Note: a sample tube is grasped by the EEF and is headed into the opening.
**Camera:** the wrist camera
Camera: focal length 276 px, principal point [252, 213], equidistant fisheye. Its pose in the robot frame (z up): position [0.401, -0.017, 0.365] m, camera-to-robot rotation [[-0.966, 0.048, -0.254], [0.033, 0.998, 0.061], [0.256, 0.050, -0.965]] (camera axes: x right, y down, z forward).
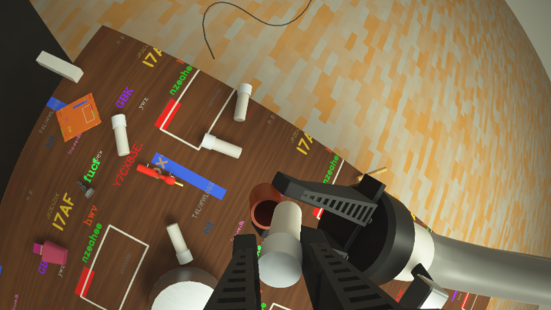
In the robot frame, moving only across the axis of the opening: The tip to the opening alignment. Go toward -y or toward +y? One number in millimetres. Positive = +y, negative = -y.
0.8

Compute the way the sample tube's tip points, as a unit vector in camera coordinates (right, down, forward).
[0.18, -0.45, 0.88]

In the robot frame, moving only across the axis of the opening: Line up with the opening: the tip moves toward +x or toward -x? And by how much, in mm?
+x, 10.4 mm

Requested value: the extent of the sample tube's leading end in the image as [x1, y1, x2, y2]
[275, 201, 300, 223]

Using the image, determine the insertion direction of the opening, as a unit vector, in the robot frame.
[-0.22, -0.35, -0.91]

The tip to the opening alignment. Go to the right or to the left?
Left

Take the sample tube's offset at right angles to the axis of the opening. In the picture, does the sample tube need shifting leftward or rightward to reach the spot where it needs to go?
It needs shifting leftward.

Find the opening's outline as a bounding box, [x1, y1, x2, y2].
[253, 200, 282, 226]

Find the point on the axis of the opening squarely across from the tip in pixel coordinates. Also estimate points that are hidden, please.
[268, 214]

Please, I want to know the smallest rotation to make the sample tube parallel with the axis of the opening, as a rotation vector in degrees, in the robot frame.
[4, -11, 3]

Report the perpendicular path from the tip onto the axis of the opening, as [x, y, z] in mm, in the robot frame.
[10.4, 0.8, -2.9]

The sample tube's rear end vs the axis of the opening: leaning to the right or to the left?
Left

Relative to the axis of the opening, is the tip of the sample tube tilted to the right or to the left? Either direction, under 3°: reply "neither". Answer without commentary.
Right

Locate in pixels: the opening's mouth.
[268, 213]

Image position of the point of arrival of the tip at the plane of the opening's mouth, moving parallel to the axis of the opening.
[287, 211]

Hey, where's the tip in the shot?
[287, 212]

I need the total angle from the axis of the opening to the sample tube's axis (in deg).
12°
